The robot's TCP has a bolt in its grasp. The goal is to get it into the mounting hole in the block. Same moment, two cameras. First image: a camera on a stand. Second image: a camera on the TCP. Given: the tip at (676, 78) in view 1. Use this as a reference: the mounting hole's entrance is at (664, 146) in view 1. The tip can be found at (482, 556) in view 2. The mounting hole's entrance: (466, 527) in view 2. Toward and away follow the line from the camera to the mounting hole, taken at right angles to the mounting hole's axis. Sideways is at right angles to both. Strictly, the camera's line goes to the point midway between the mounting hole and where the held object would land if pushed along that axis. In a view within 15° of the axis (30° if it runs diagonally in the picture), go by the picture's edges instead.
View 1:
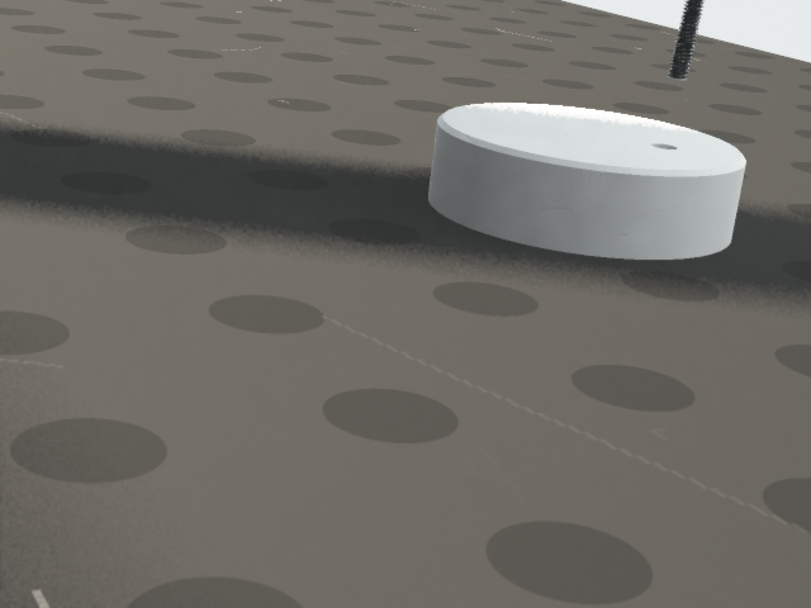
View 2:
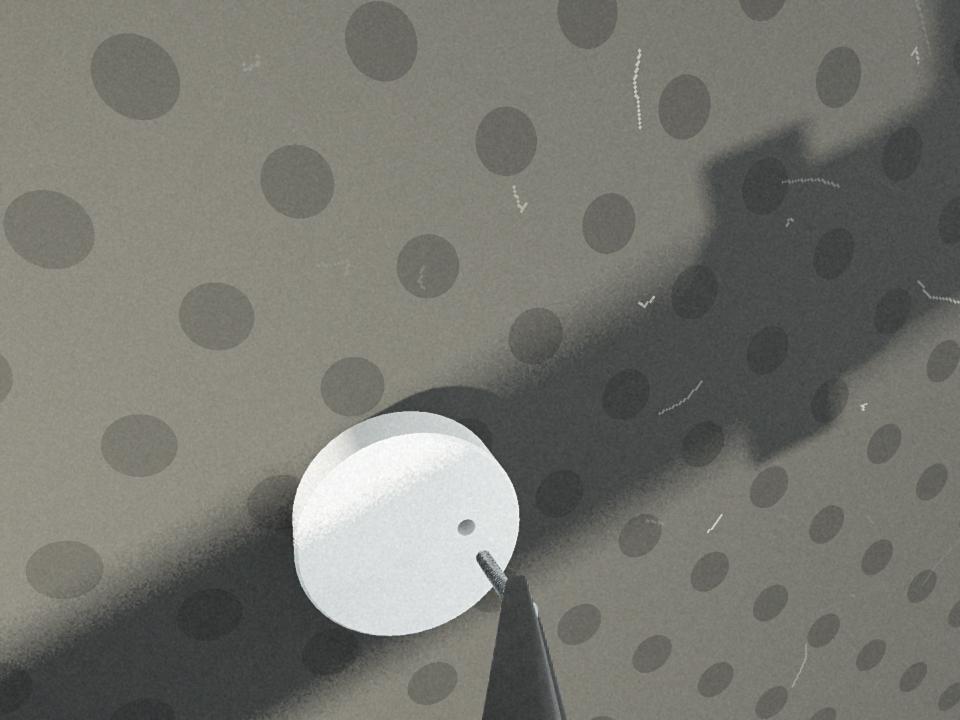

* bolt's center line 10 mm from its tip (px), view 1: (689, 26)
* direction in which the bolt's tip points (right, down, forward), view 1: [-0.17, 0.94, 0.30]
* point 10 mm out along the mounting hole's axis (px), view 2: (477, 548)
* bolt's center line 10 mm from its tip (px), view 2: (497, 578)
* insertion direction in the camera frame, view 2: [-0.30, -0.28, 0.91]
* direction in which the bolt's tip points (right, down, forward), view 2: [-0.35, -0.24, 0.90]
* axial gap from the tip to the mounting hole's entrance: 13 mm
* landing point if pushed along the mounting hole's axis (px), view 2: (467, 528)
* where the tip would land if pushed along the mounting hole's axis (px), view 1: (665, 147)

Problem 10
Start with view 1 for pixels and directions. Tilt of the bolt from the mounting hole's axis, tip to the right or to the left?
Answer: left

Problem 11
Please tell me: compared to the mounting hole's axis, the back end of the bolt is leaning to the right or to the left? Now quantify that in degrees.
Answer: right, 3.3 degrees

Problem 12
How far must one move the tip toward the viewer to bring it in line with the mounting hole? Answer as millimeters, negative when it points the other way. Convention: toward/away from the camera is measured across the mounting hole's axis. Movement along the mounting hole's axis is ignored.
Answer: 0

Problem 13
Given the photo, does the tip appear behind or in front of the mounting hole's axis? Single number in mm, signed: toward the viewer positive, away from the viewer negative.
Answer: 0

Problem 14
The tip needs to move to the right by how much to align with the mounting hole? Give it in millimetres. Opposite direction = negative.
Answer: 0
